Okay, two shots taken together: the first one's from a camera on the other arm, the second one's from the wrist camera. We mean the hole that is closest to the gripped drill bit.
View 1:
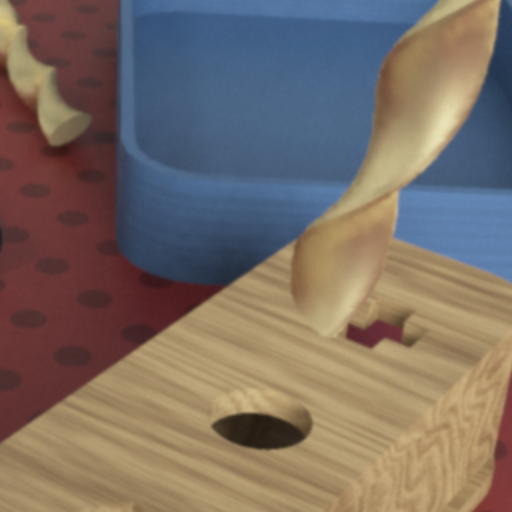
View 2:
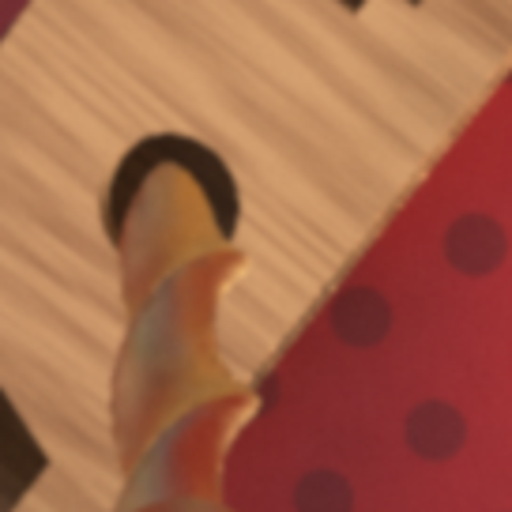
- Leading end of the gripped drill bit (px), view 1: [313, 306]
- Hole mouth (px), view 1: [259, 418]
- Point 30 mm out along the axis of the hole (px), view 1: [284, 207]
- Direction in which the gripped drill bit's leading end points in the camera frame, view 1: [-0.28, 0.71, 0.65]
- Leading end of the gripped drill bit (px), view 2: [183, 219]
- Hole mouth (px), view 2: [168, 205]
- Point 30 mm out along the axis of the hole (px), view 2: [83, 252]
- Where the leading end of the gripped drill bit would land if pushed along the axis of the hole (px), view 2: [223, 195]
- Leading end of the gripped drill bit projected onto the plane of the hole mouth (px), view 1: [299, 415]

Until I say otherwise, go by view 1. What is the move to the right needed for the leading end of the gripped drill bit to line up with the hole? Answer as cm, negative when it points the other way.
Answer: -0.49

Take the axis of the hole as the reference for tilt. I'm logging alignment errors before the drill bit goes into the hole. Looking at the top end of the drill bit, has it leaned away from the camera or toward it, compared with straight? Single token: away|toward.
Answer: toward

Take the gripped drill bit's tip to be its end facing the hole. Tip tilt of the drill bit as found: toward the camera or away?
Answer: As found, the tip is tilted 11° away from the camera.

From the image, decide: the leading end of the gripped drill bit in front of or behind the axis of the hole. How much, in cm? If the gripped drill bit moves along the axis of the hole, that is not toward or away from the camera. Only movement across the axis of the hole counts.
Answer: 0.19 cm behind

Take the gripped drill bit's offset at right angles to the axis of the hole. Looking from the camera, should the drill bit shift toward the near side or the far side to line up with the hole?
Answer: Near side

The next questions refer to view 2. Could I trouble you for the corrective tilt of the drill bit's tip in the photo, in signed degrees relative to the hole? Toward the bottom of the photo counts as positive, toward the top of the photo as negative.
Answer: +13°

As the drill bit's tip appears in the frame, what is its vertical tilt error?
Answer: Tip tilted up
